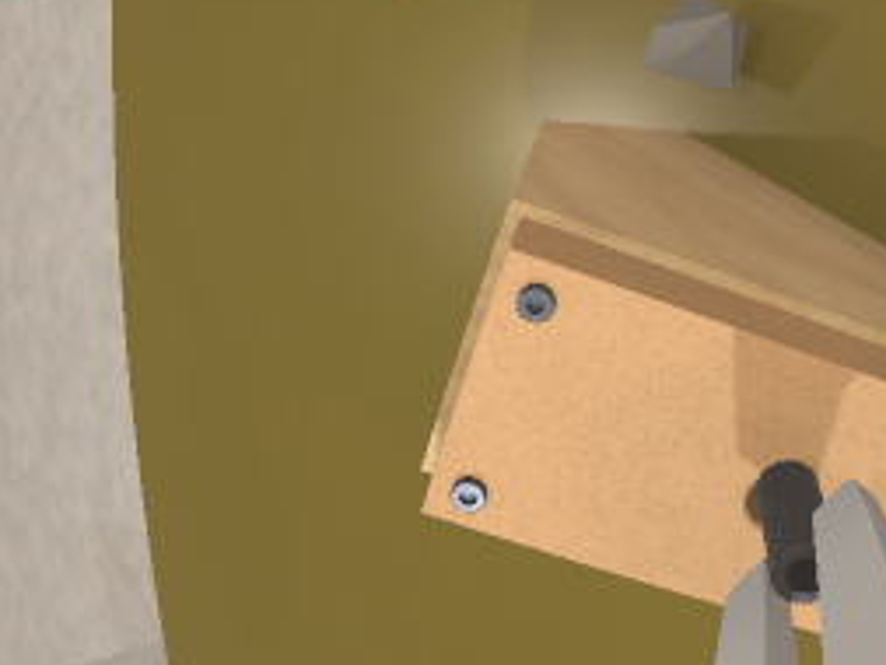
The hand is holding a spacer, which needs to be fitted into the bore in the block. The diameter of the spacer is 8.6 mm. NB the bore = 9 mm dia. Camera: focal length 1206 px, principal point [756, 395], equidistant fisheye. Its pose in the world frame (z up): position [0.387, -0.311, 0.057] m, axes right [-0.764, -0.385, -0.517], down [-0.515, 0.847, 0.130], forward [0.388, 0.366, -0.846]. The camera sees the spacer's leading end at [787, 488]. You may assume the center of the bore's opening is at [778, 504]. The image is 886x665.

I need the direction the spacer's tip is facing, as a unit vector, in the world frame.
[0.63, 0.00, -0.77]
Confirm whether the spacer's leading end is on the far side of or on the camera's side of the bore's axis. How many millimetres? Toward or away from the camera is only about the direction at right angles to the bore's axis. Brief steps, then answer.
Tip at [787, 488], bore at [778, 504]
Gap along the axis ≈ 3.0 mm
Pushed straight in, it lands at [785, 477]
Its miss has a component of 25.2 px towards the camera
Scale that way ≈ 6.25 px/mm
Offset = 25.2 / 6.25 = 4.0 mm
Answer: Camera's side, 4.0 mm
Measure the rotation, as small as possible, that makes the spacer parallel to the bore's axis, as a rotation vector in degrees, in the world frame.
[0, 0, 0]
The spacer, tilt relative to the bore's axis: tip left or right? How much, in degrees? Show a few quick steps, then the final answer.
Tip at [787, 488]
20 mm back along its center line: [805, 570]
If it were straight, that would be at [805, 570]
The difference has a component of 0.0 px left
At about 8.31 px/mm, that's 0.0 / 8.31 = 0.0 mm
Its back end leans asin(0.0 / 20) = 0° that way
Answer: 0°
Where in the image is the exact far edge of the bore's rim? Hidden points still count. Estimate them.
[784, 531]
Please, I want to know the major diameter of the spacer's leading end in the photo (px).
64 px
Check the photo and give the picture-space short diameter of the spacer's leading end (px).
54 px
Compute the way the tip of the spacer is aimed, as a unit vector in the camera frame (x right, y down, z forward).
[-0.08, -0.43, 0.90]
